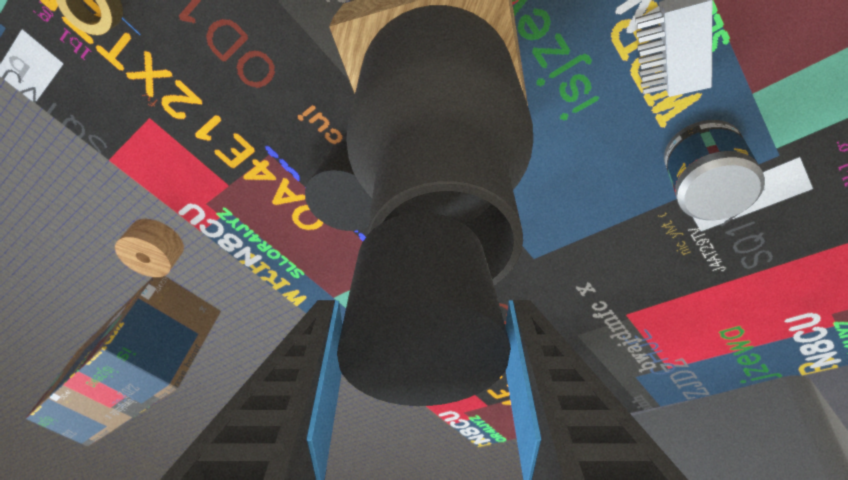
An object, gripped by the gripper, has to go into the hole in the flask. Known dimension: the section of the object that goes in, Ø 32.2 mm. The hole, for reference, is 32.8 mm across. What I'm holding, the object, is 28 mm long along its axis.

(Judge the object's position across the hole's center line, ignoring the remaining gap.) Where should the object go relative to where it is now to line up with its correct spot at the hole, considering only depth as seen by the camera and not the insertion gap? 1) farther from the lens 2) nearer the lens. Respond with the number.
2
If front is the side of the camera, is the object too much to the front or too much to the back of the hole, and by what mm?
Too much to the back, 1.6 mm.
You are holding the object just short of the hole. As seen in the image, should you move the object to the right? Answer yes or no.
Yes
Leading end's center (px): (421, 261)
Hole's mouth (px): (444, 247)
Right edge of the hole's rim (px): (513, 245)
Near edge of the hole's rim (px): (444, 191)
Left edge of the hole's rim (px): (376, 248)
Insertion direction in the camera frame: [0.00, -0.65, 0.76]
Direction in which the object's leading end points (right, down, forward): [-0.03, -0.66, 0.75]
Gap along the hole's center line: 3.2 mm
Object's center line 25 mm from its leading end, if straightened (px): (420, 346)
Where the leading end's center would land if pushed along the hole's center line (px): (421, 252)
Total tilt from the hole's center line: 1.9°
